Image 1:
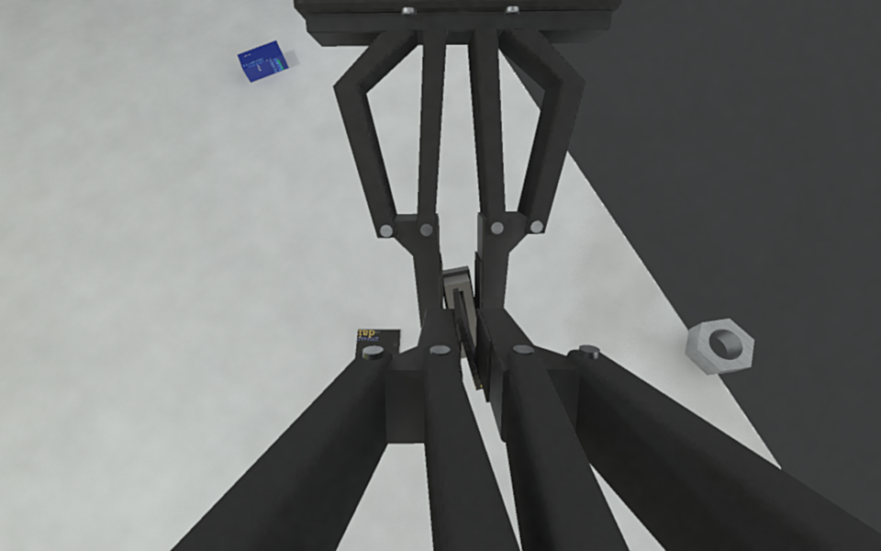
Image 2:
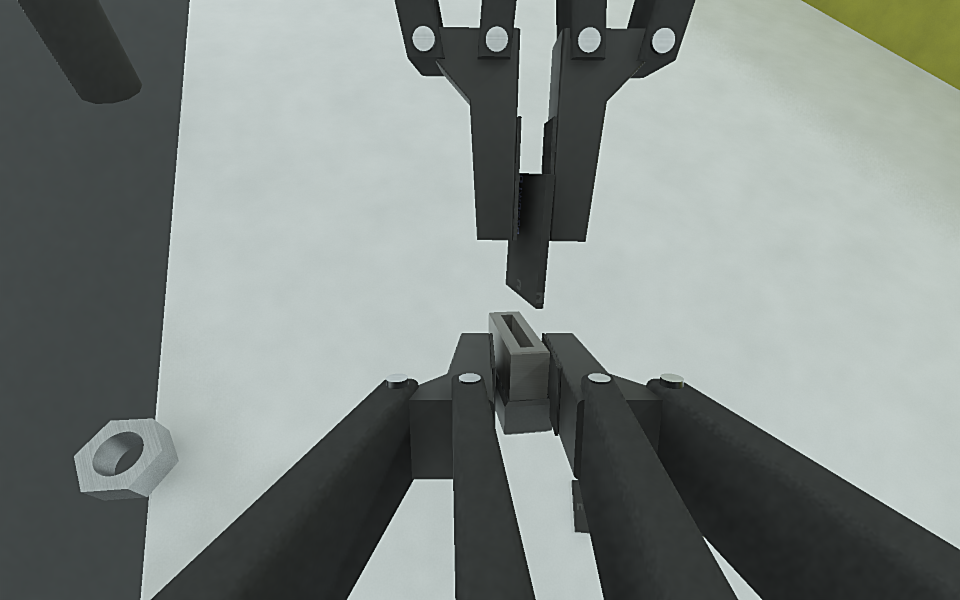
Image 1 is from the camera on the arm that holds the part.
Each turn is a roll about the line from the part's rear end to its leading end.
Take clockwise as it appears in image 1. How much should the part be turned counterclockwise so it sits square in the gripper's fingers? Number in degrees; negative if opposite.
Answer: -16
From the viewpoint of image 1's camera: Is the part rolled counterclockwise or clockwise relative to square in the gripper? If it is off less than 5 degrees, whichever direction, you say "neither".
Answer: counterclockwise
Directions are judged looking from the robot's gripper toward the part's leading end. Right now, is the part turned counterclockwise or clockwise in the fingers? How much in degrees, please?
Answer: counterclockwise, 16 degrees
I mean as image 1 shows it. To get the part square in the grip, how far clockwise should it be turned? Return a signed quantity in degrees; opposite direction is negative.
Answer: 16
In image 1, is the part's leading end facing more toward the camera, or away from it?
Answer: away
